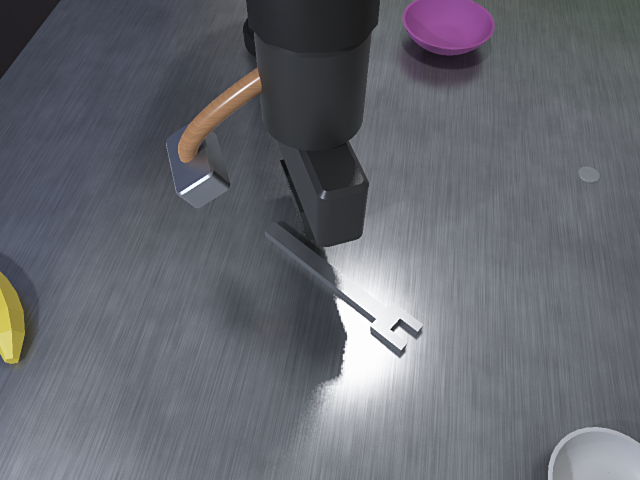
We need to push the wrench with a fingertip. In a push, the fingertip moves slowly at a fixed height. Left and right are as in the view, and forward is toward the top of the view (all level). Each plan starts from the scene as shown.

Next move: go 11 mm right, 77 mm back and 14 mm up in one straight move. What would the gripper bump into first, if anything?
The wrench

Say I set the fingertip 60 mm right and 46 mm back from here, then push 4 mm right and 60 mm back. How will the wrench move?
It slides, and turns clockwise by about 20° (seen from above).

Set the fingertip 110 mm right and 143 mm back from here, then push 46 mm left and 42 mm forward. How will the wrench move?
It slides along with almost no turn.

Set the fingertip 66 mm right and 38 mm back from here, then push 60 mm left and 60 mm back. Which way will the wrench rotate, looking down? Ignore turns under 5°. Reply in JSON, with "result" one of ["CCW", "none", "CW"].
{"result": "CW"}

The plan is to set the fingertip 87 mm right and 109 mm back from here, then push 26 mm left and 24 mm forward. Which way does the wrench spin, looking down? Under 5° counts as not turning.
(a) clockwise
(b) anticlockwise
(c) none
c

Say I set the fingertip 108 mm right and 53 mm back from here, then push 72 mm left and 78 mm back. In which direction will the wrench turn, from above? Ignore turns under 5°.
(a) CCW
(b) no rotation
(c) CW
c

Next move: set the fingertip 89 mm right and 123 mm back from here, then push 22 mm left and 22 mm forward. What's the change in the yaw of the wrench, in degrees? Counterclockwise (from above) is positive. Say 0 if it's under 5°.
0
